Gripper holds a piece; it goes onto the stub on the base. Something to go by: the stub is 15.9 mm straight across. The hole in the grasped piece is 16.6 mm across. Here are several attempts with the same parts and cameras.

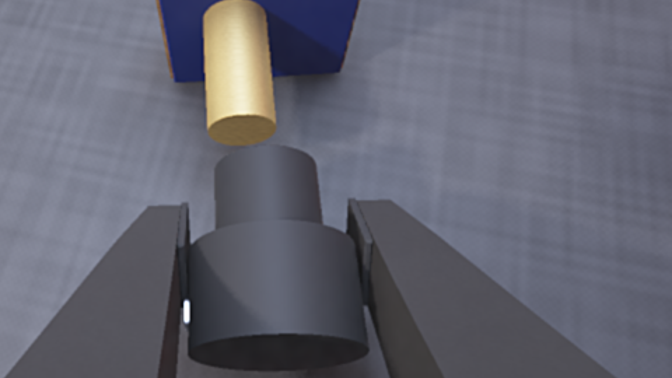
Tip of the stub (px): (242, 130)
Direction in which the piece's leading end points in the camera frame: [0.01, -0.87, 0.50]

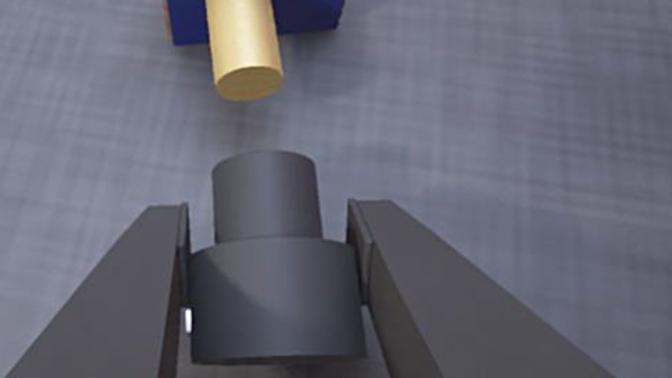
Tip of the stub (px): (249, 84)
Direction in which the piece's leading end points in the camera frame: [-0.03, -0.93, 0.38]

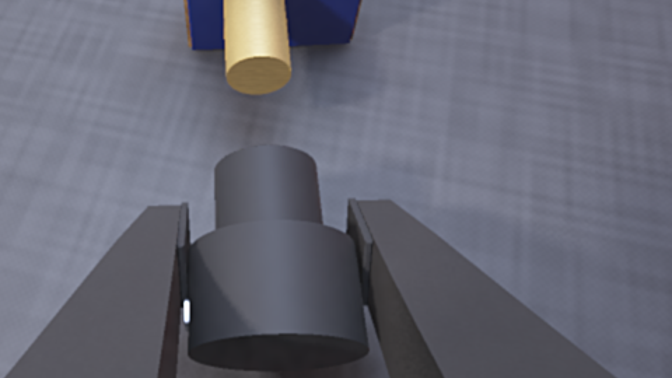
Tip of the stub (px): (258, 75)
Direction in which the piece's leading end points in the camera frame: [0.01, -0.87, 0.50]

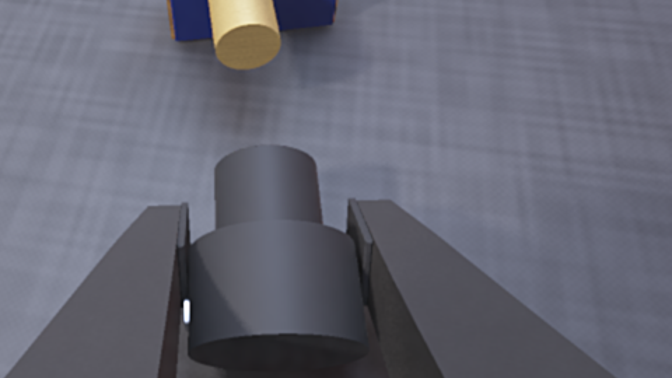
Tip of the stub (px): (248, 47)
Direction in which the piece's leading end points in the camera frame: [0.01, -0.87, 0.50]

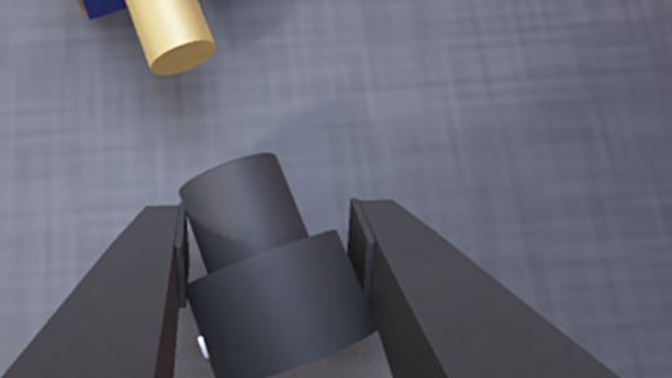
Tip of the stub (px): (183, 58)
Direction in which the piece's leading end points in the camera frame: [-0.34, -0.91, 0.25]

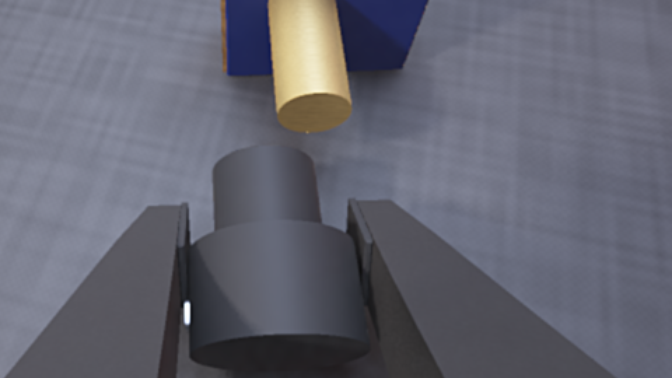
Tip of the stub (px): (314, 113)
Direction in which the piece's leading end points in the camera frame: [-0.01, -0.87, 0.50]

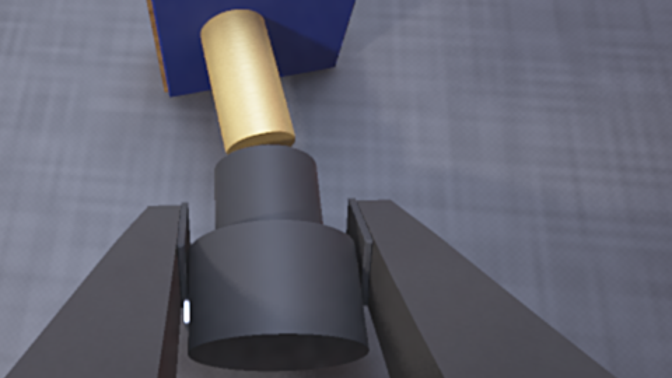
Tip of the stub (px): (260, 147)
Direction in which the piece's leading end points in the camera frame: [0.01, -0.87, 0.50]

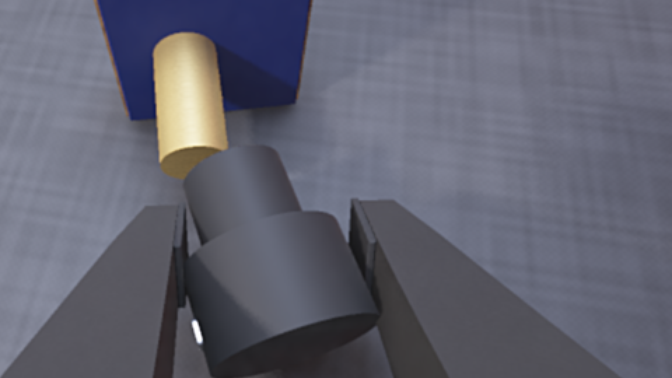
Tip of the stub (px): (194, 163)
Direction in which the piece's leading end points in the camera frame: [-0.27, -0.82, 0.50]
